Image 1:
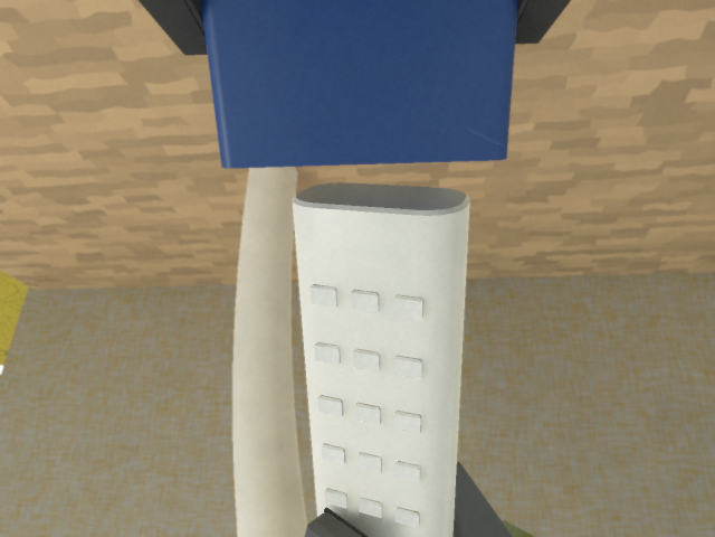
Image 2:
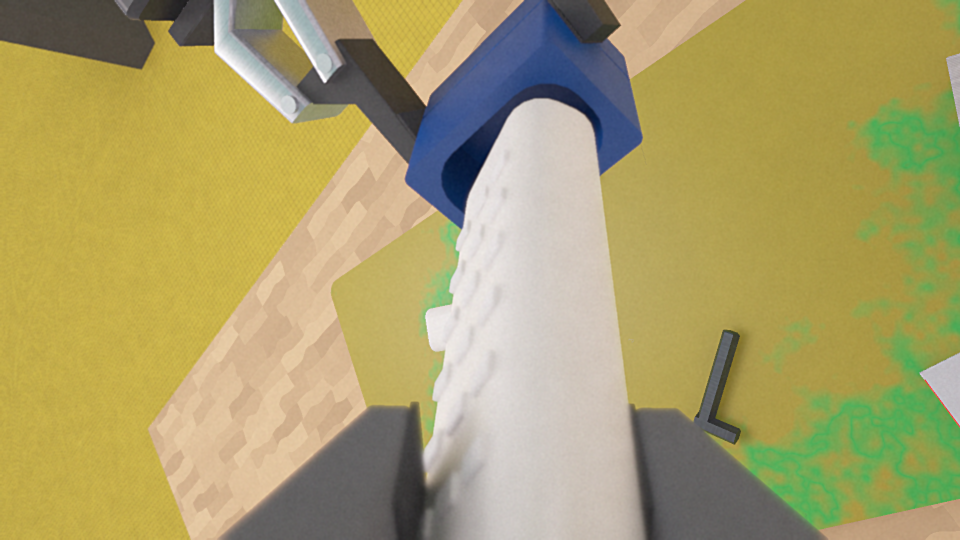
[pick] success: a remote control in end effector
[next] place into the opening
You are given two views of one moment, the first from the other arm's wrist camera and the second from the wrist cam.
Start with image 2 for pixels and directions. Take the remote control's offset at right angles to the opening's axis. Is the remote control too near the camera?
Yes
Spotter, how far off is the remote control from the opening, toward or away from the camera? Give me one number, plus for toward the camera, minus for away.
+2 mm
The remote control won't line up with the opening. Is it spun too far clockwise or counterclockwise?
It's spun 20° too far counterclockwise.
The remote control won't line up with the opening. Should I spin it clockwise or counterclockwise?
Spin it 20° clockwise.
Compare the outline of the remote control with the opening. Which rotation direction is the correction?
Clockwise
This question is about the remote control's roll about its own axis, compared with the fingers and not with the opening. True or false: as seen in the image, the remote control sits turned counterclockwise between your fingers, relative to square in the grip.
False
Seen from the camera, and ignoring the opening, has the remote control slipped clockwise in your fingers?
Yes
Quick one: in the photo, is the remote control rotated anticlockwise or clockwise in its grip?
It's rotated clockwise in its grip.
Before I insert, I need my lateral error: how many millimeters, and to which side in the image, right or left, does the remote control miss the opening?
2 mm, right
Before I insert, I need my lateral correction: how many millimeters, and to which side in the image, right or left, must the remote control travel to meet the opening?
2 mm, left
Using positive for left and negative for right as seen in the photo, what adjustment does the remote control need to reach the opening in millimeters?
+2 mm
